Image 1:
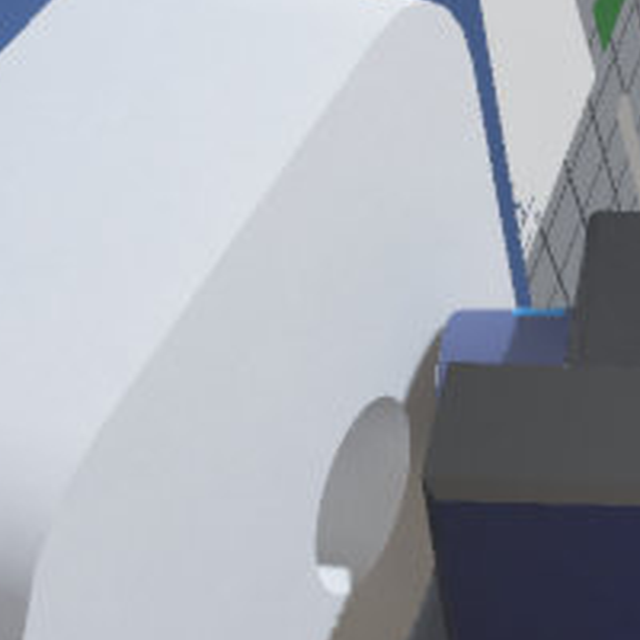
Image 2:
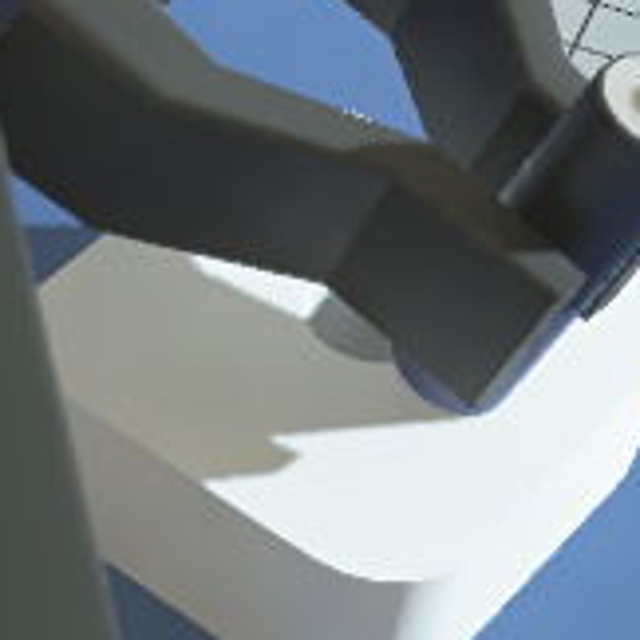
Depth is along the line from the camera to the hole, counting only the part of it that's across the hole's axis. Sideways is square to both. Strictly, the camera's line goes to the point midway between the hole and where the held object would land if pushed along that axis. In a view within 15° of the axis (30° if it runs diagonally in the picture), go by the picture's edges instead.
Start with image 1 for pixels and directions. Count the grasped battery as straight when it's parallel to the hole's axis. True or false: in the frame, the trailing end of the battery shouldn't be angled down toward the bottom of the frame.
False

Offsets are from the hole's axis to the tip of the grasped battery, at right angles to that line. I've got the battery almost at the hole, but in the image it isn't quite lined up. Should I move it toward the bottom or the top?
bottom

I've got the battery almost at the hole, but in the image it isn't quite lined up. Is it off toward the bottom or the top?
top

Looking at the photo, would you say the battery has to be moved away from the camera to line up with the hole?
No

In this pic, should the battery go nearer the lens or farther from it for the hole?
Nearer

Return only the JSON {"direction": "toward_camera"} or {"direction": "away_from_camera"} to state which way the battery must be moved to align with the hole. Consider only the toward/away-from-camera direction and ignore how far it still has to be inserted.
{"direction": "toward_camera"}

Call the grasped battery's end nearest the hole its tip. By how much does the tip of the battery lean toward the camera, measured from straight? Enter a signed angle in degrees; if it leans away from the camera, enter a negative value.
7.9°

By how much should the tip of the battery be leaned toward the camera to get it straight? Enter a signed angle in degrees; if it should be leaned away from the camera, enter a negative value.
-7.9°
